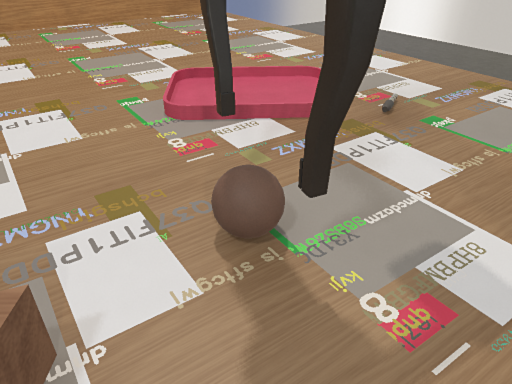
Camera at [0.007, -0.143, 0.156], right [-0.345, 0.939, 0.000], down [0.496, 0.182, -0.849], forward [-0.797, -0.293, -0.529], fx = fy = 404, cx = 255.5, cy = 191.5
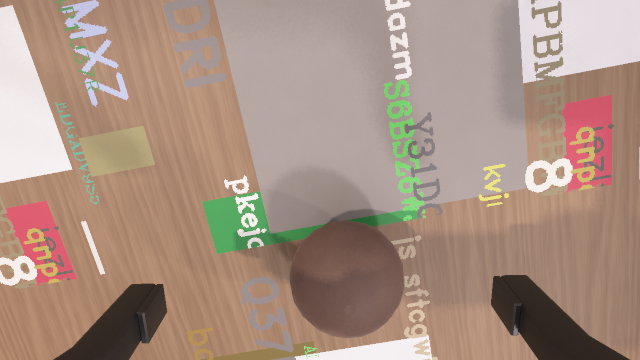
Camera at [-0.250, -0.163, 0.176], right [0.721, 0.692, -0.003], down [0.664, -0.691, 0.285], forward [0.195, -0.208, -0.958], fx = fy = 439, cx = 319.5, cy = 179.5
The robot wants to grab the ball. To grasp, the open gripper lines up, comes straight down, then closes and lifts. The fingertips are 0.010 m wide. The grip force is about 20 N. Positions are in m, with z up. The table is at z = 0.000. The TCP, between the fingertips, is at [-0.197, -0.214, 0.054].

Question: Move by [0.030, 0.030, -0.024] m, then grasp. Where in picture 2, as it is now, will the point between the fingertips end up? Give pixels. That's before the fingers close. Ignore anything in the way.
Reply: [444, 255]

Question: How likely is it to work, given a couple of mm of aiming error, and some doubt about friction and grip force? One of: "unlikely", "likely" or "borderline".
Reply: unlikely
